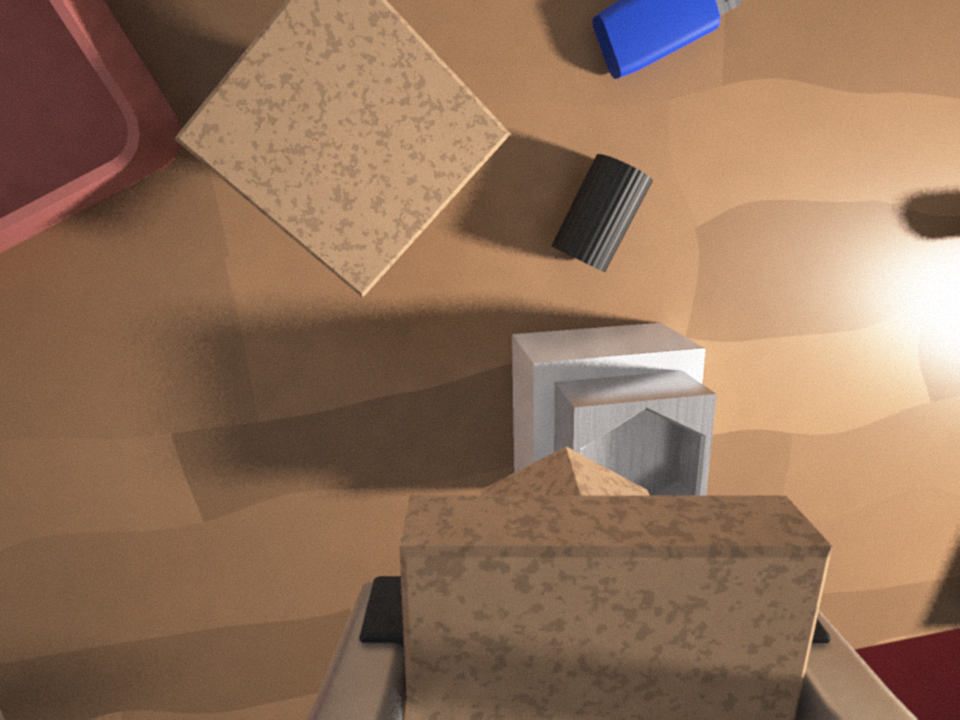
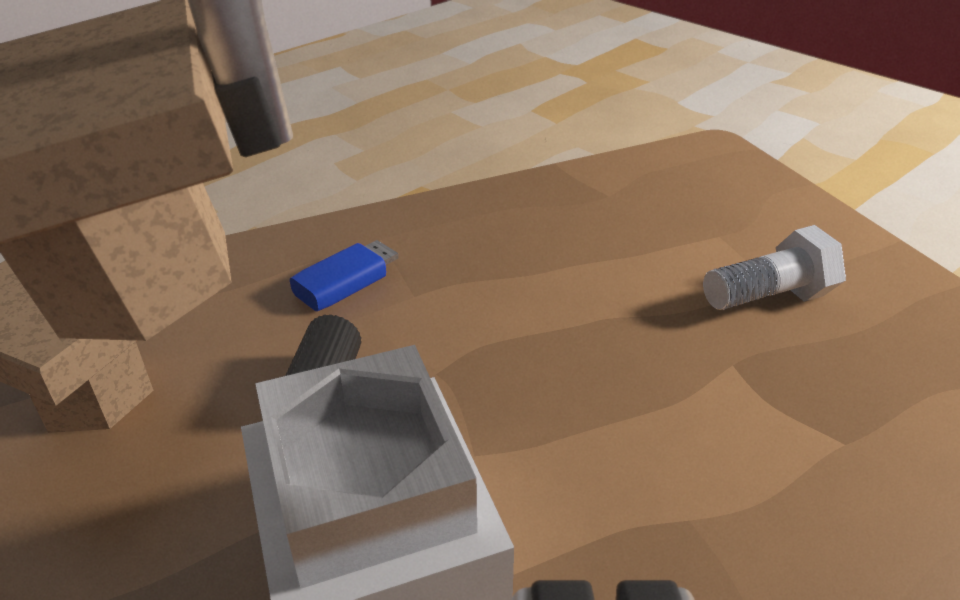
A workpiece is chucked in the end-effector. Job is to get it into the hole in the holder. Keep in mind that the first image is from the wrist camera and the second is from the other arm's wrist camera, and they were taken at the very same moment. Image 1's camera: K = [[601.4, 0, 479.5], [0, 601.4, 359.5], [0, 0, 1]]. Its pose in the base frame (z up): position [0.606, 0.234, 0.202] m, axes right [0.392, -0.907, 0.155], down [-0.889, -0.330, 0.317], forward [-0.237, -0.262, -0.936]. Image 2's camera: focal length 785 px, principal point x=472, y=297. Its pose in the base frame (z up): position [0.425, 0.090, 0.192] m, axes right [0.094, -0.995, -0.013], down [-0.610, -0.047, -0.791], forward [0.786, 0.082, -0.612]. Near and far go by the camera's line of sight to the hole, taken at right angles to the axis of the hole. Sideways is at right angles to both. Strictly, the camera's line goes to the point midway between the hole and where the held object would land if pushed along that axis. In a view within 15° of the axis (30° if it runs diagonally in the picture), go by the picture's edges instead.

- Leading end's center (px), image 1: x=561, y=530
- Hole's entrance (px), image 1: x=642, y=475
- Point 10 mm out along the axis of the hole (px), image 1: x=656, y=493
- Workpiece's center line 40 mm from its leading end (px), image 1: x=596, y=685
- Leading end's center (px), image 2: x=146, y=282
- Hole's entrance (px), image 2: x=358, y=427
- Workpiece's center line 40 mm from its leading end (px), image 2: x=50, y=108
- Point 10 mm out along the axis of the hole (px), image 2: x=354, y=398
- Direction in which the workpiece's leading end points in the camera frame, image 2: [0.16, 0.75, 0.64]
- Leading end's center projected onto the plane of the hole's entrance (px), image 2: x=193, y=423
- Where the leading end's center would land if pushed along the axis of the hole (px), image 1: x=518, y=441
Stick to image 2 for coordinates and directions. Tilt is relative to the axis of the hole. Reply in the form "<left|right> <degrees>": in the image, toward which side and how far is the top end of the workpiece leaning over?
left 9
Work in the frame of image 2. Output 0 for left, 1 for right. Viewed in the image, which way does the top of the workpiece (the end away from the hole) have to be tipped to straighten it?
1
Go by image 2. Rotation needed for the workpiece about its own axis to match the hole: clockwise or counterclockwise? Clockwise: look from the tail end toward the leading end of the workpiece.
Counterclockwise
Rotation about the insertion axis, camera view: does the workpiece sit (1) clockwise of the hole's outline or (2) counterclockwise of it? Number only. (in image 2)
1
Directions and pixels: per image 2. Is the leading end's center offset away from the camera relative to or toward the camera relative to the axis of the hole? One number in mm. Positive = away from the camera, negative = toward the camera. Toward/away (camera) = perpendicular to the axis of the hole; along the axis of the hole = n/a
+16
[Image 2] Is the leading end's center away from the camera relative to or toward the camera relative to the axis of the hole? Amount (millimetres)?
Away, 16 mm
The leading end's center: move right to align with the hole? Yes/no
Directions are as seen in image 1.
Yes
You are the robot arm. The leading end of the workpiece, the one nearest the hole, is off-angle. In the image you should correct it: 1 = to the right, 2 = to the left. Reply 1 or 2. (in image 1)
2
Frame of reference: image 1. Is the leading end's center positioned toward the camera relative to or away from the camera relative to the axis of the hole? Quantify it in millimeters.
Toward, 32 mm
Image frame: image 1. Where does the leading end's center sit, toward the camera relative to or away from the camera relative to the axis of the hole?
Toward
